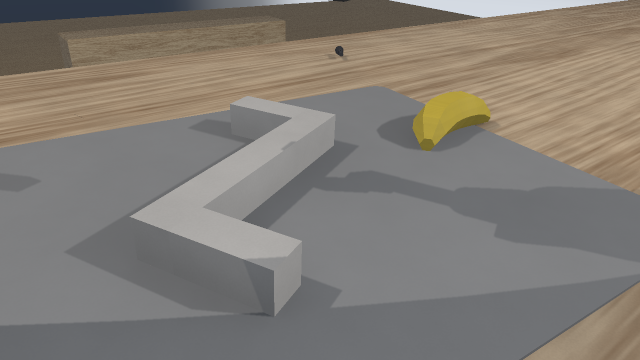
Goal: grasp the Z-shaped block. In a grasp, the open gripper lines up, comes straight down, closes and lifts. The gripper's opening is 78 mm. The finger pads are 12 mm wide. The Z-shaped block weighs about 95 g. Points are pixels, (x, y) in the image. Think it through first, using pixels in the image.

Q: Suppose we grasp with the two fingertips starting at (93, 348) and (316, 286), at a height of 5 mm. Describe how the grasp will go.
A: Way in: clear.
The fingers overlap it by 16 mm from their tips.
They only catch its edge, so the first finger pushes it aside.
Answer: A finger catches its edge, and pushes it aside.
